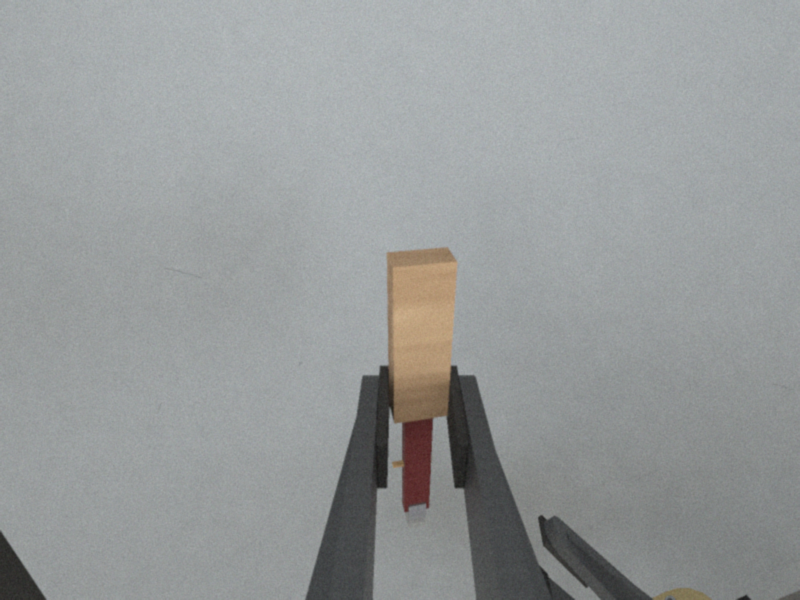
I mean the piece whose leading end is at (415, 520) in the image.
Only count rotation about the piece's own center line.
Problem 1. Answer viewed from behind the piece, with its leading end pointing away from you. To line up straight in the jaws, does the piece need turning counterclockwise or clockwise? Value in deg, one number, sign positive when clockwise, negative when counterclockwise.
11

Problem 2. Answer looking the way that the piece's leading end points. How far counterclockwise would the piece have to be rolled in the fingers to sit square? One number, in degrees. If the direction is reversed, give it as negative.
-11

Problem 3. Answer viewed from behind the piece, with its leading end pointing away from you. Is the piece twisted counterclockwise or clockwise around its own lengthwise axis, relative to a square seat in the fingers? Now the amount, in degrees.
counterclockwise, 11°
